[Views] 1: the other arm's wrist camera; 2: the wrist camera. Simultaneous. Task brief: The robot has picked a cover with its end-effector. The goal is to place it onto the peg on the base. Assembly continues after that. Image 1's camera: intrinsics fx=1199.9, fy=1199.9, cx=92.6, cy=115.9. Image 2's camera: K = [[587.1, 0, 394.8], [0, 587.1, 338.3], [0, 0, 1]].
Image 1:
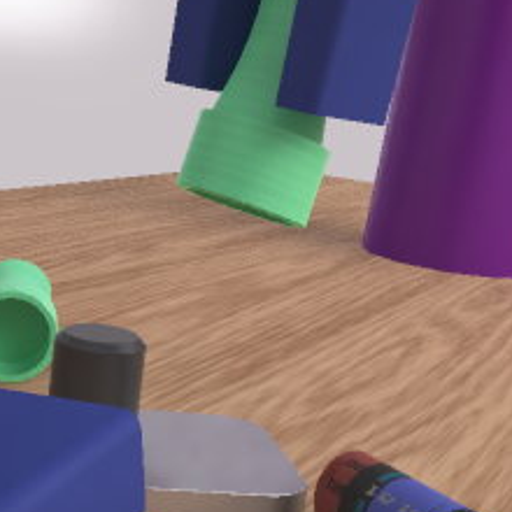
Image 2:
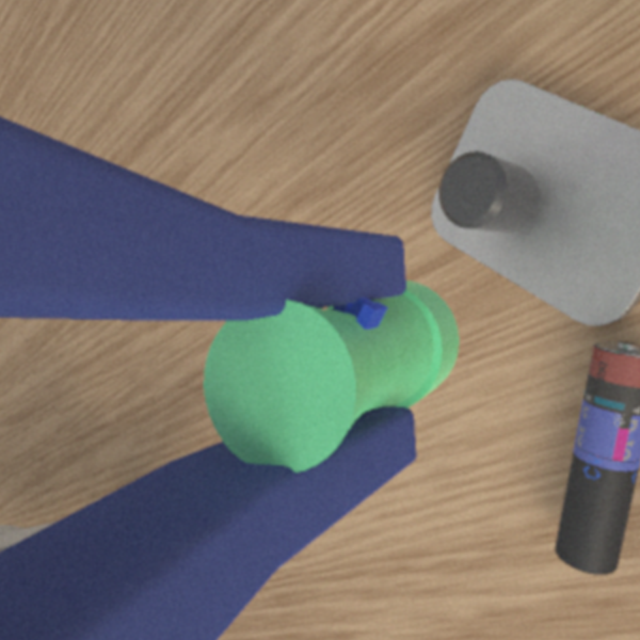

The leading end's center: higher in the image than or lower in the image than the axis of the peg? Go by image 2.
lower
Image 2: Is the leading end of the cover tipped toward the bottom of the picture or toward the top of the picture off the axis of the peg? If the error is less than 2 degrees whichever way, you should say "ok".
ok
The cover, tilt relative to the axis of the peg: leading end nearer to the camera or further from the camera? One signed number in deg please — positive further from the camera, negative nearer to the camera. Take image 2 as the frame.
16.1
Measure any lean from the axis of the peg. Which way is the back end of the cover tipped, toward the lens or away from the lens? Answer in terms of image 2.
Toward the lens
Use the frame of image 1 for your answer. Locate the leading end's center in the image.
(239,207)
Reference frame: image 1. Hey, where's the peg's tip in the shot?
(101,332)
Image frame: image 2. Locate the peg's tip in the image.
(468,189)
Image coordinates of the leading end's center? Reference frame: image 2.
(401,339)
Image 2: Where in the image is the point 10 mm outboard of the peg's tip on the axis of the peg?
(444,183)
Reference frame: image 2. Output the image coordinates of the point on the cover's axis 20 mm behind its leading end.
(358,355)
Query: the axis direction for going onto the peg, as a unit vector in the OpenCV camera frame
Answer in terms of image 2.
[0.57, -0.09, 0.82]
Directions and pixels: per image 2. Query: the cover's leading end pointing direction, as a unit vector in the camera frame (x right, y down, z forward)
[0.32, -0.12, 0.94]
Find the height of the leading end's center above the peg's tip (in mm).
27.4 mm
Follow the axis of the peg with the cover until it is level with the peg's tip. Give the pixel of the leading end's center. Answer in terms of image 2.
(472,327)
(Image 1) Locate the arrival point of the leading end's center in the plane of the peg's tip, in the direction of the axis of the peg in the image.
(219,381)
